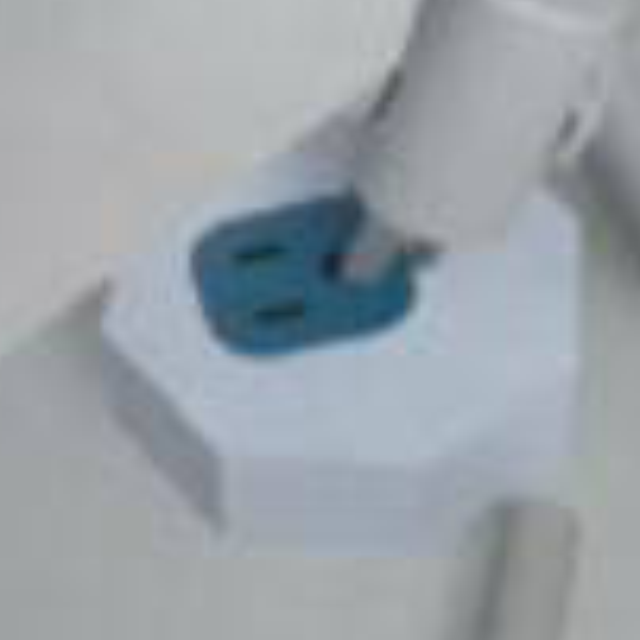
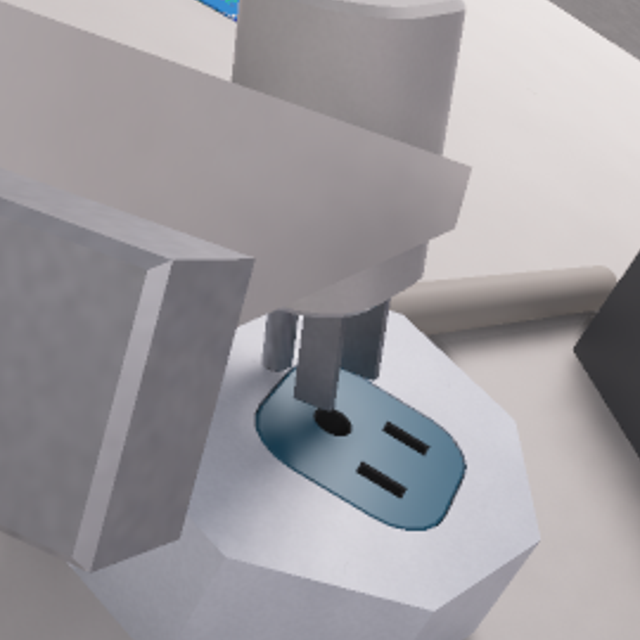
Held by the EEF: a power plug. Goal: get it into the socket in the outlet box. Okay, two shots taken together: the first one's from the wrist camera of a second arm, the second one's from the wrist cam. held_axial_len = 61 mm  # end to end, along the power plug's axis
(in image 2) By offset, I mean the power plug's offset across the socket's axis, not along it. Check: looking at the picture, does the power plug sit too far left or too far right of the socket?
Too far left
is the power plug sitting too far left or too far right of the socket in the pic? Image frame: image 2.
too far left
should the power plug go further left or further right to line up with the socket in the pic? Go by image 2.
further right
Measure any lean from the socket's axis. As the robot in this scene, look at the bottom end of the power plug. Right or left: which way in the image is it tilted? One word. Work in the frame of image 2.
right
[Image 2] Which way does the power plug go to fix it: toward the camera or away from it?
Toward the camera, 3.1 mm.
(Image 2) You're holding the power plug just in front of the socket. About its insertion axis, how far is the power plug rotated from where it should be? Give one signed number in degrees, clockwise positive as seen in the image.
+13°
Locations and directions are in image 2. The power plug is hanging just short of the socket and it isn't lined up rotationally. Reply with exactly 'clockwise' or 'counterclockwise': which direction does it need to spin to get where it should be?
counterclockwise
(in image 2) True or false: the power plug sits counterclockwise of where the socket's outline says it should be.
False.
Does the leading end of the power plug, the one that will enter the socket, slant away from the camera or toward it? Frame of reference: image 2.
toward
